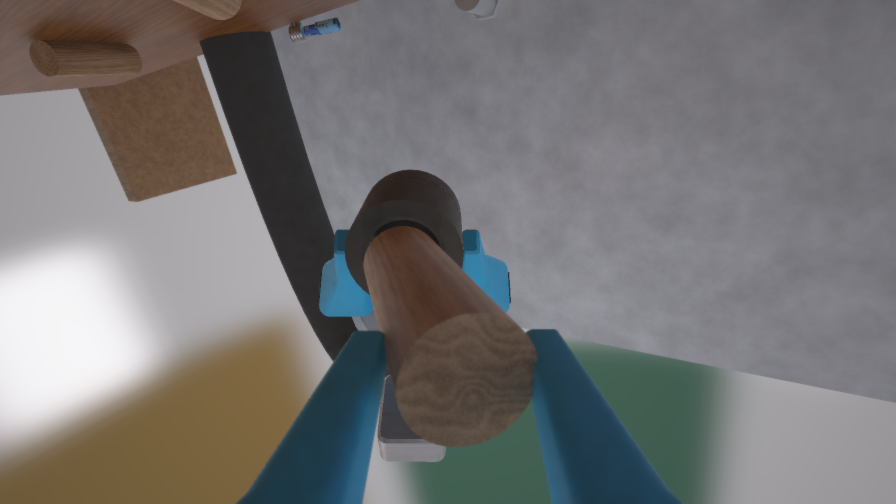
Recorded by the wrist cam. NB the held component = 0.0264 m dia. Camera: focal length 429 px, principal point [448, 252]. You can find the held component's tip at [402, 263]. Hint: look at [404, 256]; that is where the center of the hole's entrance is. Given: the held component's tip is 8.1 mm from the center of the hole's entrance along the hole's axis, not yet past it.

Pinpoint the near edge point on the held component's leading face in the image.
[407, 226]
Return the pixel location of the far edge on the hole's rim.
[397, 287]
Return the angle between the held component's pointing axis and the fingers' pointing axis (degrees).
20
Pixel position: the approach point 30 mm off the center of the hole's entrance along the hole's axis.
[394, 300]
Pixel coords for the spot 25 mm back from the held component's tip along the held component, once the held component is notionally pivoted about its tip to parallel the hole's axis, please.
[393, 302]
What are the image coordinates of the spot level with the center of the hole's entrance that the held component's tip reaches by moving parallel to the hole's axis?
[404, 253]
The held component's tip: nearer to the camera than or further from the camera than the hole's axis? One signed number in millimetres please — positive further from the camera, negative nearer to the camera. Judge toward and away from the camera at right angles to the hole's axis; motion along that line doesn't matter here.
-1.3
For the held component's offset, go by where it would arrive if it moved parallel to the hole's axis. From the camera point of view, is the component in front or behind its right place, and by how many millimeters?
In front, 1.3 mm
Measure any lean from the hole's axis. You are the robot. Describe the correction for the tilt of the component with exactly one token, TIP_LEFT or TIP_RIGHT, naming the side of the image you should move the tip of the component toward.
TIP_RIGHT
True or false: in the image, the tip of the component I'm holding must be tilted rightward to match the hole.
True
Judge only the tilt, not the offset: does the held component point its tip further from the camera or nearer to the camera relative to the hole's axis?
Further
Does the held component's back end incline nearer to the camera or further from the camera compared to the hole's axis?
Nearer
